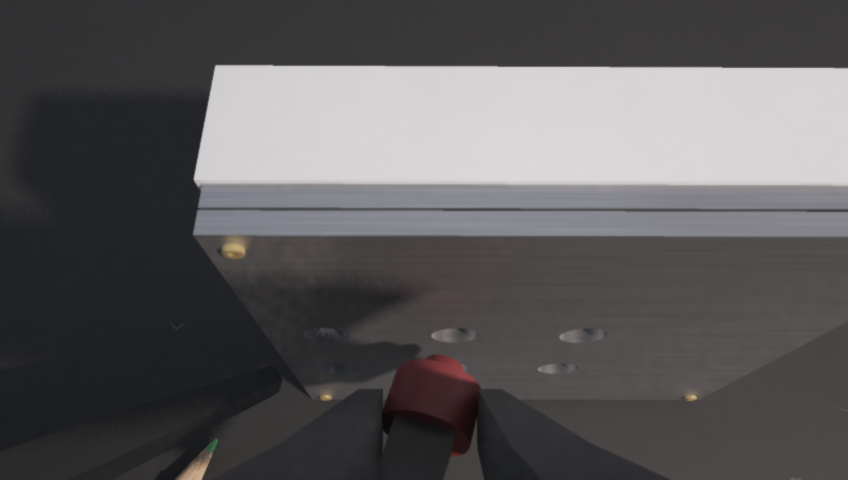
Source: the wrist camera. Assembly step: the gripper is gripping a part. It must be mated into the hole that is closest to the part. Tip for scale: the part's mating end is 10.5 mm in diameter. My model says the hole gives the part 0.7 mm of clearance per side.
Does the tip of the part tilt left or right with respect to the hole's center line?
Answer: right
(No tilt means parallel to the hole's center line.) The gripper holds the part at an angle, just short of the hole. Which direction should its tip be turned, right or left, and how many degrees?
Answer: Left, 14.9 degrees
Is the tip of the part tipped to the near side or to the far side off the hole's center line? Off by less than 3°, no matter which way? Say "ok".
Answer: far side
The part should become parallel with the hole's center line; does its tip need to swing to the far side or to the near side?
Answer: near side
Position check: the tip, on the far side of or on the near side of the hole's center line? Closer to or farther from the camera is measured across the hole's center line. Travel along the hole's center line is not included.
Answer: far side
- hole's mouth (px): [454, 335]
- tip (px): [444, 365]
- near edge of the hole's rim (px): [455, 328]
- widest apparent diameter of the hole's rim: 47 px
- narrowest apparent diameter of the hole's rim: 14 px
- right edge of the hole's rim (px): [478, 335]
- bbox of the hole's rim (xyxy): [431, 328, 478, 342]
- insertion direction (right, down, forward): [0.00, -0.90, 0.44]
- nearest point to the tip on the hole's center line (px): [455, 362]
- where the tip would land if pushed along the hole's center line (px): [443, 339]
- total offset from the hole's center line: 4.4 mm
